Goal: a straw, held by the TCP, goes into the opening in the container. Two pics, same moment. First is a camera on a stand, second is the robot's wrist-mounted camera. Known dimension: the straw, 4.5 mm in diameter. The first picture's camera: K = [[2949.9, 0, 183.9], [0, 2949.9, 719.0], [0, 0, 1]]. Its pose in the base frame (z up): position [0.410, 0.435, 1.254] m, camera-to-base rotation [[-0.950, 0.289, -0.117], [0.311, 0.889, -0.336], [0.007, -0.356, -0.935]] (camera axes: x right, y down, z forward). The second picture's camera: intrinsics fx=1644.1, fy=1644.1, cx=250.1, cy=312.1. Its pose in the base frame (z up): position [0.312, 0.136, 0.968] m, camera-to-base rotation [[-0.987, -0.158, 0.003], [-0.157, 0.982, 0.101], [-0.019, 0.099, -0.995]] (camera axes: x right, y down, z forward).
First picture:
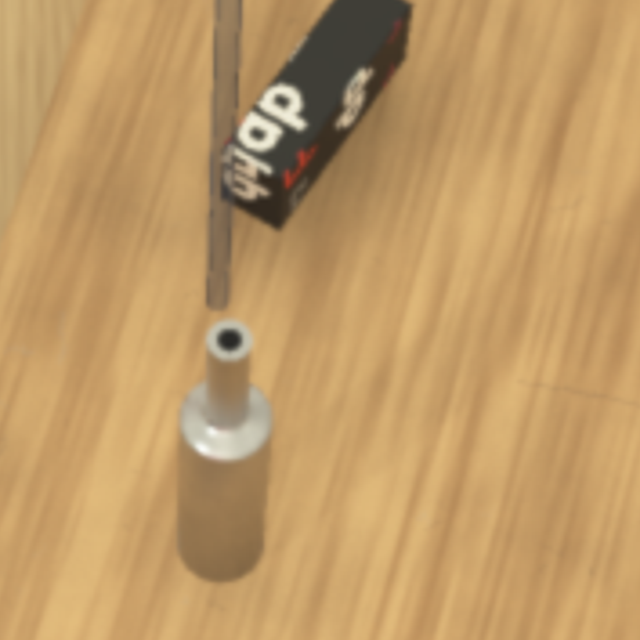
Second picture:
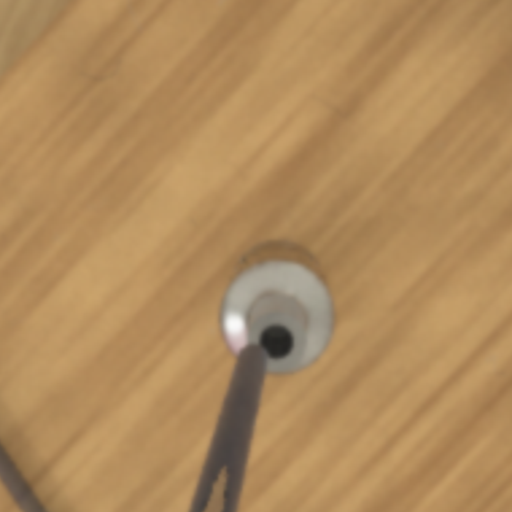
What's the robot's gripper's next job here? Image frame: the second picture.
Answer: Swing the straw's rear end 3 deg toward the top of the picture, pivoting on its tip. Shift the straw 3 mm to the right. Then slide it straight in.

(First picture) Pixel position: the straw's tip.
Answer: (217, 301)

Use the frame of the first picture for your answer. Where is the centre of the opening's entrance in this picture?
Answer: (229, 340)

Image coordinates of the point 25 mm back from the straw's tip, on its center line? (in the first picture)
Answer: (219, 244)

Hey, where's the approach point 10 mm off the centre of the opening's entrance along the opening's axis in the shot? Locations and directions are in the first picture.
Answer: (230, 316)

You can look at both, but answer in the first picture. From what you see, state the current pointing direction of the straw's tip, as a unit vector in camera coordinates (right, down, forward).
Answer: [-0.01, 0.30, 0.95]

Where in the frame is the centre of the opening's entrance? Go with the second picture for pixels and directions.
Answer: (276, 341)

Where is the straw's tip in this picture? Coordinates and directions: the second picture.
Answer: (253, 359)

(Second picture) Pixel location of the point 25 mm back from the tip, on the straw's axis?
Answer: (243, 394)

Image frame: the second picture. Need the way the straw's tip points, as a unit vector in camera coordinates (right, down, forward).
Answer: [0.05, -0.15, 0.99]

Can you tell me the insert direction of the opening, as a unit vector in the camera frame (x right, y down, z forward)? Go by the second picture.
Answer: [0.02, -0.10, 0.99]

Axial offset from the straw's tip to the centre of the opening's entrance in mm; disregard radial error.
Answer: 19 mm

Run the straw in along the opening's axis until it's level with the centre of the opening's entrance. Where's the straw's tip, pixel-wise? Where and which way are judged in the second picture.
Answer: (255, 343)

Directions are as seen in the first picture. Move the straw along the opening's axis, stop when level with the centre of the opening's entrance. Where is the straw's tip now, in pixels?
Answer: (215, 347)

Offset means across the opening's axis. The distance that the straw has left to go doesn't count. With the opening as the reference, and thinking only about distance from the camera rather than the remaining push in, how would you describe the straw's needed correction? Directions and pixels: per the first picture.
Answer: Further from the camera

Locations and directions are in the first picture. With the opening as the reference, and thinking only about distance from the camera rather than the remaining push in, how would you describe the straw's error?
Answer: Closer to the camera than the target
